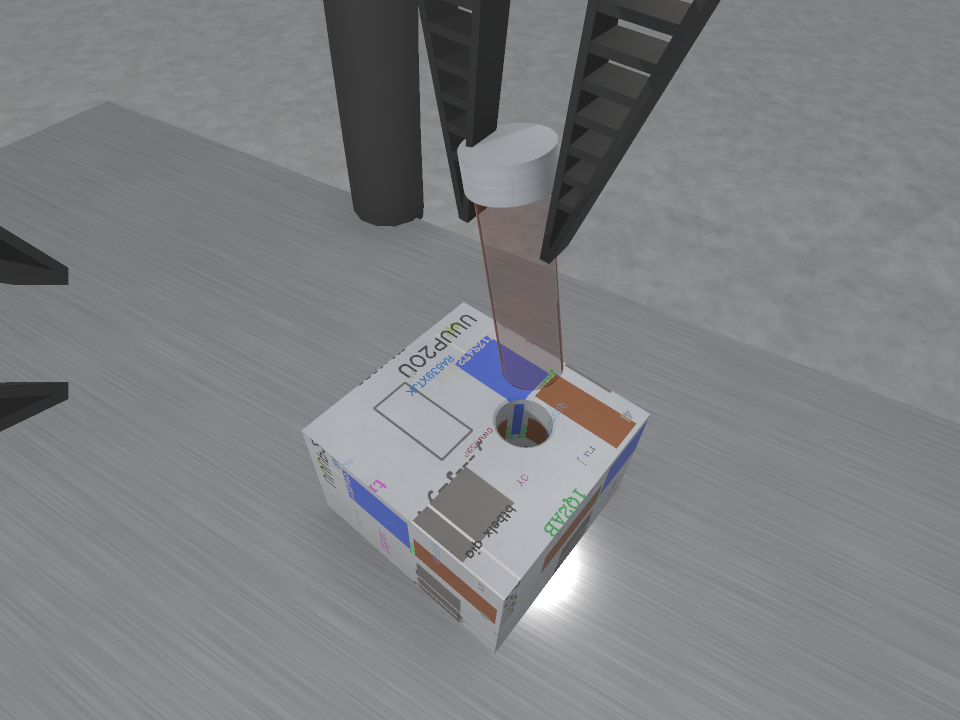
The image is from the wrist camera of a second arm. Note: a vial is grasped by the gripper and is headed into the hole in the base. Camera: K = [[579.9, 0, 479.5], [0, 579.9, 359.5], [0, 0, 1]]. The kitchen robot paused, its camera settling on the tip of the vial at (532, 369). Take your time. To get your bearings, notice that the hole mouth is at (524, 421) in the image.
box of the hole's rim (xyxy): [495, 398, 553, 445]
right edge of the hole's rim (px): (553, 425)
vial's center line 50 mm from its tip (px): (520, 260)
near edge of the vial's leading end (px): (529, 389)
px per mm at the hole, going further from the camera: 1.9
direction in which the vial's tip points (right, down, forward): [0.14, 0.72, 0.68]
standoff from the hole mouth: 35 mm
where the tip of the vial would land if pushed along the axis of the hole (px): (524, 421)
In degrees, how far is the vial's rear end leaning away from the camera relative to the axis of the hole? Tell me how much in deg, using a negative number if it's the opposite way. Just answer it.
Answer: 4
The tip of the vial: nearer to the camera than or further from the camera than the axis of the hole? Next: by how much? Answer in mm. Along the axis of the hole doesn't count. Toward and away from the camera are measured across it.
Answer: 0 mm
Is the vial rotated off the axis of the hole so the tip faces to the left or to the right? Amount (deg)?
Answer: right, 11°
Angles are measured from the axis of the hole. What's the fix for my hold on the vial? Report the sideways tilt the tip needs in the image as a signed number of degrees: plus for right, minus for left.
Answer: -11°
